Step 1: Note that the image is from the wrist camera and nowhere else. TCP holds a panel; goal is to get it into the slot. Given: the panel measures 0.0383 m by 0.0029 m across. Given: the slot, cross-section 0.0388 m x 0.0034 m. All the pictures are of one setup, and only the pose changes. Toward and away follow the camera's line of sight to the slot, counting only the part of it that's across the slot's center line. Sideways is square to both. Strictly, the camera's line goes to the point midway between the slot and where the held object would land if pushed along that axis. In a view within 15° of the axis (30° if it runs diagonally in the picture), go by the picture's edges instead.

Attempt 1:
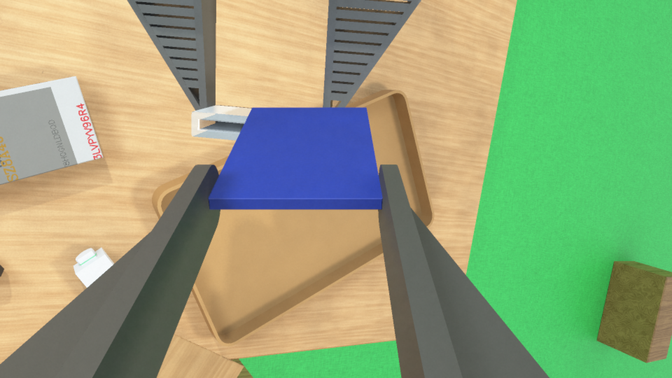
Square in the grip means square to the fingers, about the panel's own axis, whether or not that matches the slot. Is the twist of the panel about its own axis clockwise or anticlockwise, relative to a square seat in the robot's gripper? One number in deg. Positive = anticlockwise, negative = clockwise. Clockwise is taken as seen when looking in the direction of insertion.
0
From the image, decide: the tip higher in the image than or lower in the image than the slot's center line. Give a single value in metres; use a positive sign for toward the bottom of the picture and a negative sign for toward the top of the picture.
-0.0068
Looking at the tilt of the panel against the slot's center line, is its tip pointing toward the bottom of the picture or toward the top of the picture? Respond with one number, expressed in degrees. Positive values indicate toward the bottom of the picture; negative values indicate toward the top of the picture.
-13
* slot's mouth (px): [253, 129]
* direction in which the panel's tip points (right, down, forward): [0.00, -0.45, 0.90]
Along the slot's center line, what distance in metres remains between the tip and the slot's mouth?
Unclear from nearly end-on: roughly 0.0000 to 0.0080 m. A side view would help.

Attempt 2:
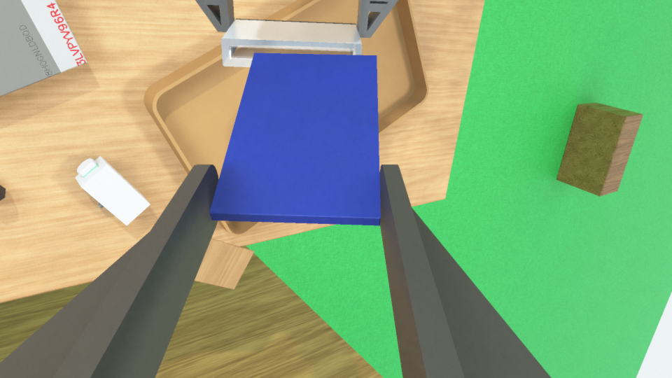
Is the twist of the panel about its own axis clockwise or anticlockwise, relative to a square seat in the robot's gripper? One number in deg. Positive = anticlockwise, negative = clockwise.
0
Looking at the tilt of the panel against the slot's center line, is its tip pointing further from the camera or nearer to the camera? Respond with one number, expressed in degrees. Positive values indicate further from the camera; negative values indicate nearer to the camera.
-17
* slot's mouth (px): [292, 55]
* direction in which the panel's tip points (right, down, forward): [0.04, -0.73, 0.69]
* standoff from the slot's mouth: 0.0028 m

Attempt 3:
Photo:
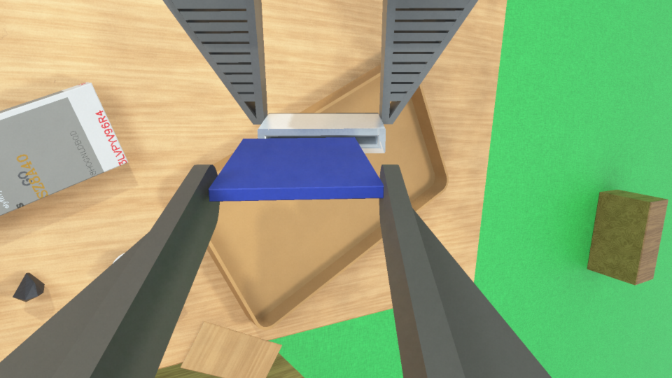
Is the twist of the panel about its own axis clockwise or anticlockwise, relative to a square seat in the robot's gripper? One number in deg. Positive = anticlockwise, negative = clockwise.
0
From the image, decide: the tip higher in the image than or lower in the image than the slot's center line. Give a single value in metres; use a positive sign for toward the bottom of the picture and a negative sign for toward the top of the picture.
-0.0001
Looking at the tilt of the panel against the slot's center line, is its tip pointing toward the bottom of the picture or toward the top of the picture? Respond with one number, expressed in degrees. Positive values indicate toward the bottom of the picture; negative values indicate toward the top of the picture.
4
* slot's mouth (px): [321, 141]
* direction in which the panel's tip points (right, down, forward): [-0.06, -0.26, 0.96]
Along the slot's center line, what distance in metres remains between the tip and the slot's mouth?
Unclear from nearly end-on: roughly 0.0000 to 0.0060 m. A side view would help.

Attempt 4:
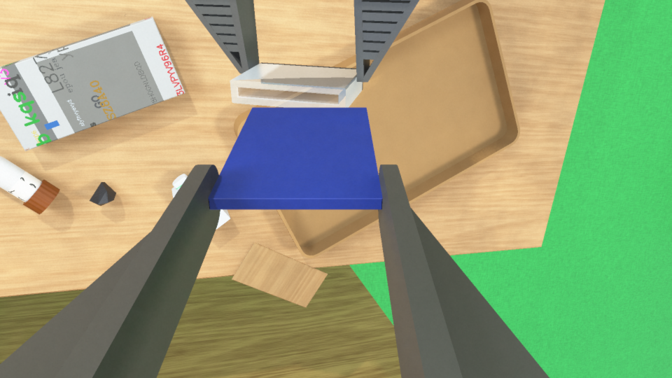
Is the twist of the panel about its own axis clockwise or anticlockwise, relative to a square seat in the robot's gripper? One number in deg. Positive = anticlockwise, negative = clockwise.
0
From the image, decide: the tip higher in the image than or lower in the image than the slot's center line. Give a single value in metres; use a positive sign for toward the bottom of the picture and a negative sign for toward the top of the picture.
0.0005
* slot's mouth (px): [286, 95]
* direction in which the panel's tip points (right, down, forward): [0.00, -0.45, 0.90]
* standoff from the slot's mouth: 0.0134 m

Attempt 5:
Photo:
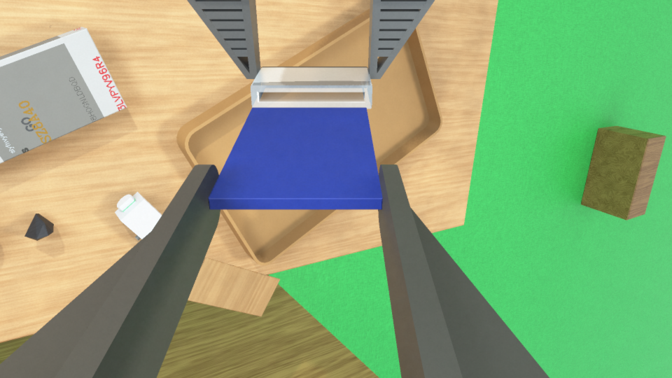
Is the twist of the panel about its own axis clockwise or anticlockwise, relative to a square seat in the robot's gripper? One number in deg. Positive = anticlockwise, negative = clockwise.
0
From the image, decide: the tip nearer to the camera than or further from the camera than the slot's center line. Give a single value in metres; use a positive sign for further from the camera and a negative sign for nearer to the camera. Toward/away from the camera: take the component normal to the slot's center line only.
0.0000
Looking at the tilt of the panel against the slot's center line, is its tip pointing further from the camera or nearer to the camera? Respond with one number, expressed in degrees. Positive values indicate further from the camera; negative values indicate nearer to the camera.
0
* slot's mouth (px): [311, 97]
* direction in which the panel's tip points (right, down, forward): [0.00, -0.45, 0.90]
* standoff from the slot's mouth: 0.0167 m

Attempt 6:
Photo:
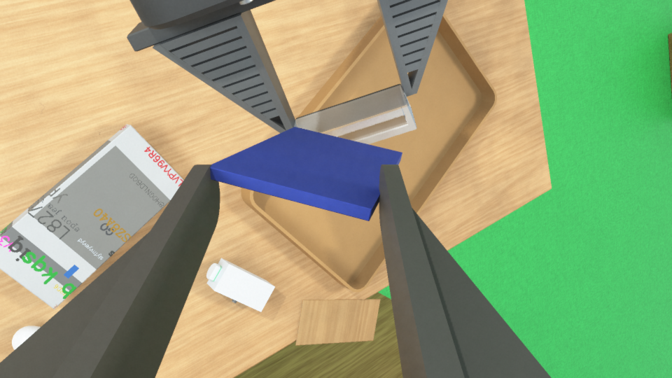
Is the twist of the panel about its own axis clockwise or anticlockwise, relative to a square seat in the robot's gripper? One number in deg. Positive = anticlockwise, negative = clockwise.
-11
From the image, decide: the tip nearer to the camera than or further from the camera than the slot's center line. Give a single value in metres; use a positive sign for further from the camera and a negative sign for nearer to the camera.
0.0002
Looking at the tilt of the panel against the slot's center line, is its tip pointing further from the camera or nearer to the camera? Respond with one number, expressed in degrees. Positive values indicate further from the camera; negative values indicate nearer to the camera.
12
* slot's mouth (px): [352, 136]
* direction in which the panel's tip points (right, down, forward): [0.22, -0.25, 0.94]
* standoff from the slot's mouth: 0.0051 m

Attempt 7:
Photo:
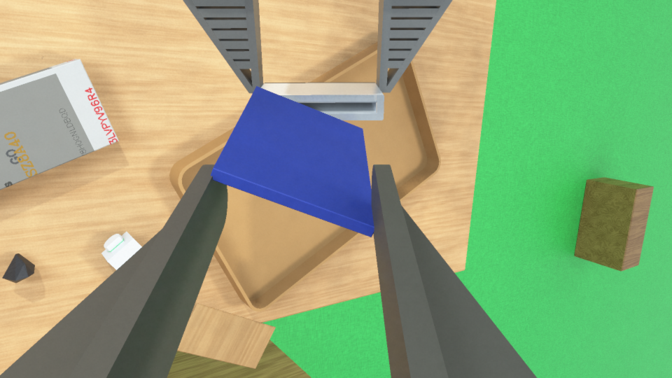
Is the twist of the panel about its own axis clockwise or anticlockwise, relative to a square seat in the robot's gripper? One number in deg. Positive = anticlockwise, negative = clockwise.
-23
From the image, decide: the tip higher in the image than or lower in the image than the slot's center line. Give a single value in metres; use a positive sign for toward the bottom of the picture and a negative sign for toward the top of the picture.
0.0005
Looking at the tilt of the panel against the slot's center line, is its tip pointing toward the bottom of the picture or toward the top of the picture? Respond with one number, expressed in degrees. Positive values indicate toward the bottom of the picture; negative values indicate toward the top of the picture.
-6
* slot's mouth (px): [319, 107]
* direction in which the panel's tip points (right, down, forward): [0.00, -0.45, 0.90]
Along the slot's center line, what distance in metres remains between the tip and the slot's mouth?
Unclear from nearly end-on: roughly 0.0000 to 0.0080 m. A side view would help.

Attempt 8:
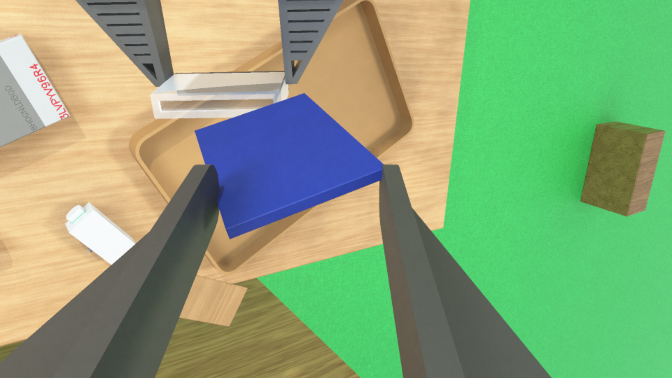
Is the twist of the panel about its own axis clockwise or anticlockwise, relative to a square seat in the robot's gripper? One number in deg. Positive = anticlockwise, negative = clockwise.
14
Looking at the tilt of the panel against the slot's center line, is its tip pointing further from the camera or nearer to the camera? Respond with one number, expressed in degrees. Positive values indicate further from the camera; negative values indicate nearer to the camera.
11
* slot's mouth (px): [216, 105]
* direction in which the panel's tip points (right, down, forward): [-0.34, -0.41, 0.85]
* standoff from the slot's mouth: 0.0067 m
